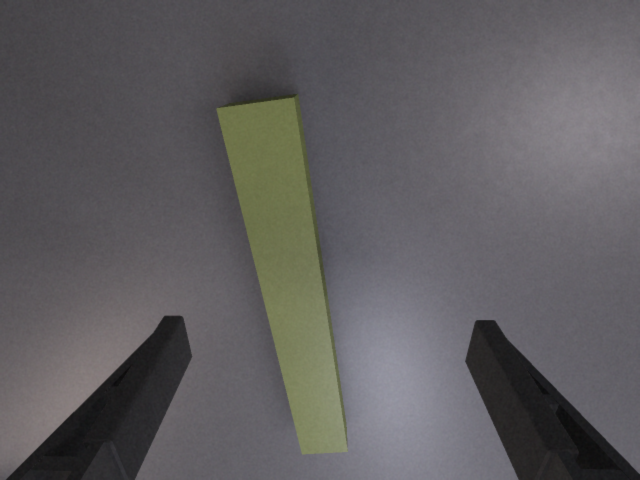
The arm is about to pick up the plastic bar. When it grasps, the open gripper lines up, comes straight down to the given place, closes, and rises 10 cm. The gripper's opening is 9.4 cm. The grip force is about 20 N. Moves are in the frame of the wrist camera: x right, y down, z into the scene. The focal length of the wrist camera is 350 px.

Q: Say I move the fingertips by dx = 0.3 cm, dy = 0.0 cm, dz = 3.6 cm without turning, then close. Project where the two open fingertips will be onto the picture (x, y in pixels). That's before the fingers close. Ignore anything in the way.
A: (225, 314) and (441, 317)

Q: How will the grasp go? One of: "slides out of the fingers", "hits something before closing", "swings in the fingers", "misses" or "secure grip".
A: secure grip
